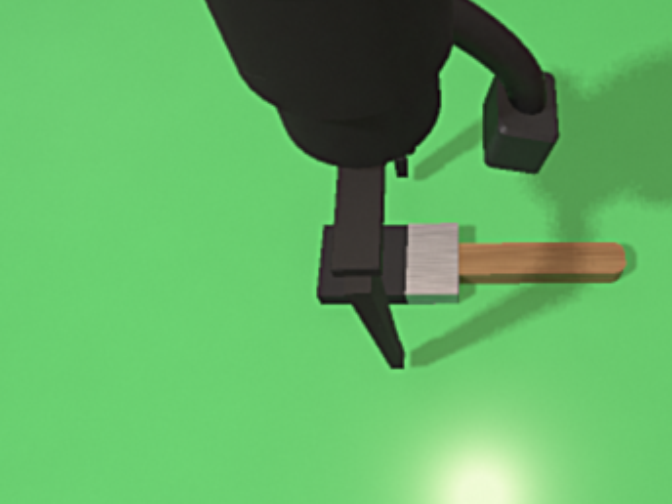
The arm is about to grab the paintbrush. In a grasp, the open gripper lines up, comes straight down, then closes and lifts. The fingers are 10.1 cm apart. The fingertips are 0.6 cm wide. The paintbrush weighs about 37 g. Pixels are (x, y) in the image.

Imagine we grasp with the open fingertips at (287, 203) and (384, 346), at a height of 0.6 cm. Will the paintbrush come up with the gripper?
No
